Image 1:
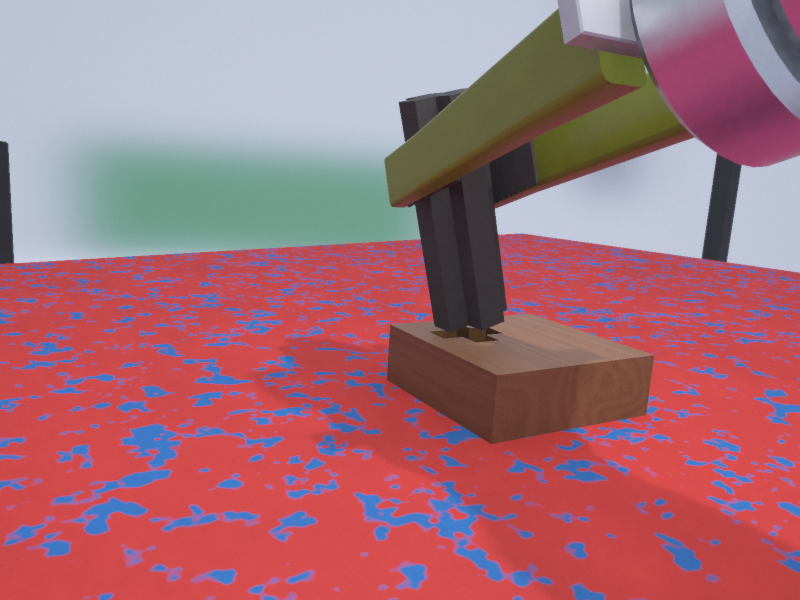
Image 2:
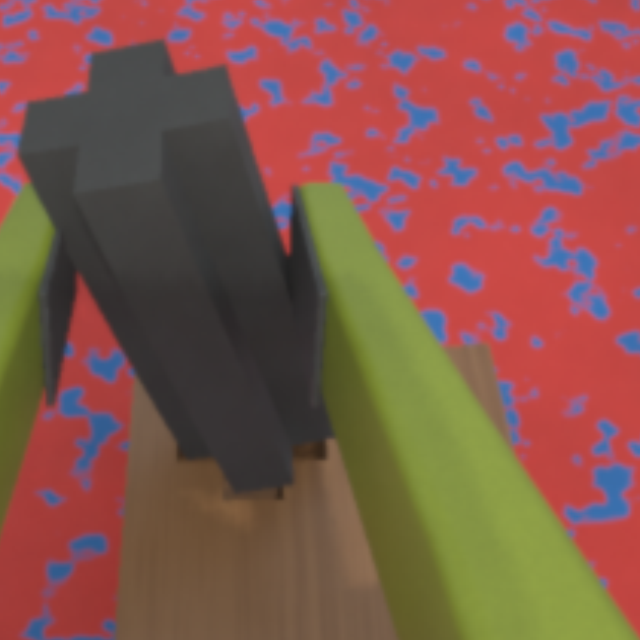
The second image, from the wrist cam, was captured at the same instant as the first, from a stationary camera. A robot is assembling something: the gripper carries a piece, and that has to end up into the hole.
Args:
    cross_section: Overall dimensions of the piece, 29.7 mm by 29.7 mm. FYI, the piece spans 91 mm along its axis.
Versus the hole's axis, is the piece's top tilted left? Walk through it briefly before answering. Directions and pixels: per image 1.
Lower end at [471, 317]
50 mm back along its center line: [454, 201]
If it were straight, that would be at [481, 197]
The difference has a component of 25.7 px left
At about 2.51 px/mm, that's 25.7 / 2.51 = 10.2 mm
Its top leans asin(10.2 / 50) = 12° that way, so its lower end points right
Final answer: yes
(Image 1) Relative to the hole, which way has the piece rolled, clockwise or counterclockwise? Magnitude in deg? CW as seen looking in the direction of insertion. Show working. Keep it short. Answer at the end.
Across its lower end, its midline runs from [442, 329] to [498, 306]
Matched to the hole, that would run from [441, 329] to [499, 307]
So it's rolled about 1° counterclockwise
Final answer: counterclockwise, 1°
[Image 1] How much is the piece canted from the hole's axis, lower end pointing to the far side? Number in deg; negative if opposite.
9
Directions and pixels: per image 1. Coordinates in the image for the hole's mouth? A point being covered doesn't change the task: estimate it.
[466, 332]
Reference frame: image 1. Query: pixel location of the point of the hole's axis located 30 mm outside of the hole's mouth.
[471, 261]
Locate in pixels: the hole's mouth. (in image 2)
[251, 438]
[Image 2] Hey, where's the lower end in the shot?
[260, 426]
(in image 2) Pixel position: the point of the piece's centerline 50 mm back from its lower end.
[197, 286]
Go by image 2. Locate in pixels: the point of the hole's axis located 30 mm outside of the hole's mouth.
[260, 362]
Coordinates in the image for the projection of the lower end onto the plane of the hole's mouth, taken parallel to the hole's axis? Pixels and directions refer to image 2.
[258, 441]
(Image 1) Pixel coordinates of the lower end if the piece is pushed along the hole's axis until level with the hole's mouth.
[469, 332]
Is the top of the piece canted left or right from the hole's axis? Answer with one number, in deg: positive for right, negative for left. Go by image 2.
-15
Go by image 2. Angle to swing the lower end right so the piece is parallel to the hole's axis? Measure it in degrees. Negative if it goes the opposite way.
-15
